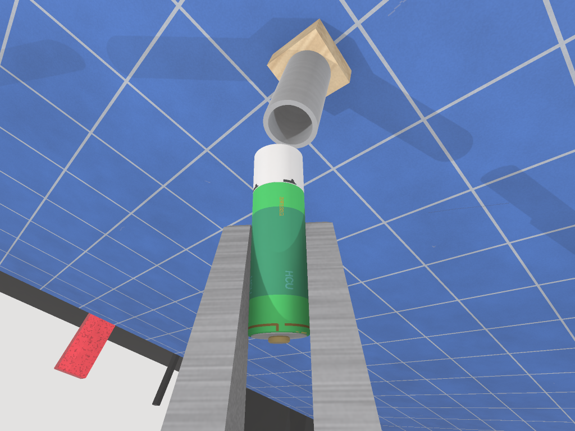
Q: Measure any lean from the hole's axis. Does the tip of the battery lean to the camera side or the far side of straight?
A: It leans to the camera side, by 12°.
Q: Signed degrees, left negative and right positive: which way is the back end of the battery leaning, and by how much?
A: +16°
